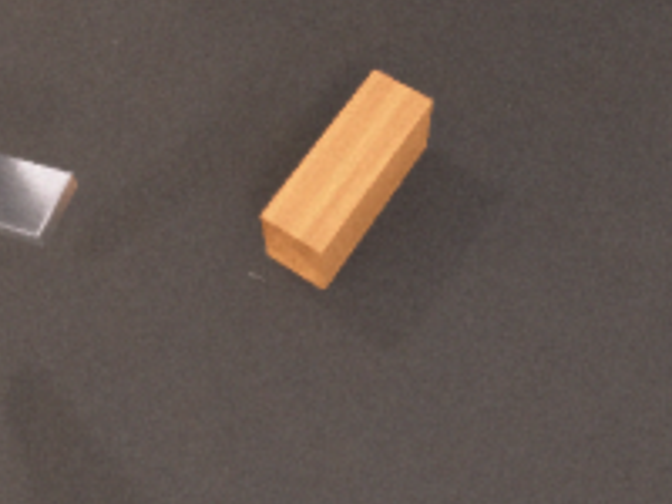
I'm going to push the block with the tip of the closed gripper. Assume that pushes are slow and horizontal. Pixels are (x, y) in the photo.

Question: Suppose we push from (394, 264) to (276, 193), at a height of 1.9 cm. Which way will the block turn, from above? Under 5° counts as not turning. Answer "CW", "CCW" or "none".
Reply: CW
